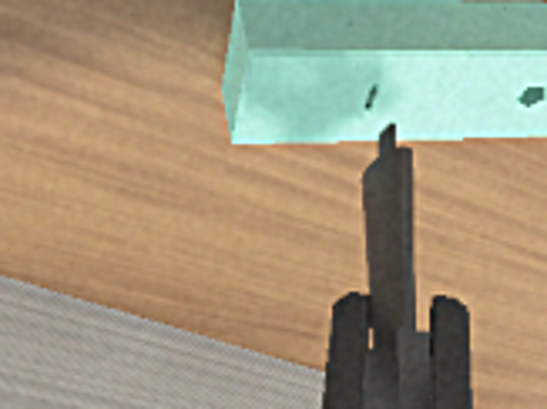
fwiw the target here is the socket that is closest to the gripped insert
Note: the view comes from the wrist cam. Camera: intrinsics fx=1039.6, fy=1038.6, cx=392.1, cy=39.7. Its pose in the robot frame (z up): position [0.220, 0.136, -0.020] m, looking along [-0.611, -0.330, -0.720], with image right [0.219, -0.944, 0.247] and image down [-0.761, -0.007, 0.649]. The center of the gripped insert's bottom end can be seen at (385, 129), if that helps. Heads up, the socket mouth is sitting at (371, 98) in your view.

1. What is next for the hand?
Tilt the gripped insert's tail end 14° to the right and 8° nearer to the camera, pivoting on its leading end. Roll it 11° anticlockwise, as seen from its tail end. Shift the gripped insert 1.2 mm further from the camera. Then guide it straight in.

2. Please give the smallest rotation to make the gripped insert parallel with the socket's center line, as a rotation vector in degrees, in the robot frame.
[9, 13, 0]

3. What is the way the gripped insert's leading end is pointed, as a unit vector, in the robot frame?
[0.23, -0.16, -0.96]

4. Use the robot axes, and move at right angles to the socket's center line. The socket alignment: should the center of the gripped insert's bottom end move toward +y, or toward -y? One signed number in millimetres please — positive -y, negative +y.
0.1
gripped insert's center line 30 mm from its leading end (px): (394, 347)
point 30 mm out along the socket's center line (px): (429, 270)
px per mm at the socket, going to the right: 7.1
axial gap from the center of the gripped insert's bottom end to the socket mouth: 7.5 mm
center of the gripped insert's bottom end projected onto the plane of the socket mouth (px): (372, 91)
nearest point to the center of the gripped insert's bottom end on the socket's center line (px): (384, 136)
